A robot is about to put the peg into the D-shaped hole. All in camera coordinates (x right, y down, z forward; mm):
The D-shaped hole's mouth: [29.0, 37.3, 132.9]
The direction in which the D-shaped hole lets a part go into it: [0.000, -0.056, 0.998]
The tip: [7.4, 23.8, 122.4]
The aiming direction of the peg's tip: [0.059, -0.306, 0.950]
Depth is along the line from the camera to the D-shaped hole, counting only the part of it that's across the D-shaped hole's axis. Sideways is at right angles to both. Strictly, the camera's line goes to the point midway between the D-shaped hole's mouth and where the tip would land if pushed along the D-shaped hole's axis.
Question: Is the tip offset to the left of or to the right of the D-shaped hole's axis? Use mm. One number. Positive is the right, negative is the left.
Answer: -13.3

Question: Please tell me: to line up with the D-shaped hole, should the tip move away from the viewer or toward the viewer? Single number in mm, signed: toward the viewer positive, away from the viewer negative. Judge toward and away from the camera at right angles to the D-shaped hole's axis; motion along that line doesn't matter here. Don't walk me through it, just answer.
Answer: -22.1

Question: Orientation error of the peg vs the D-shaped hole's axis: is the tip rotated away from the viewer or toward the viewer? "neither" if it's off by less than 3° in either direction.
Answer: Toward

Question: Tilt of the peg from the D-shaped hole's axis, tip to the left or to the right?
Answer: Right
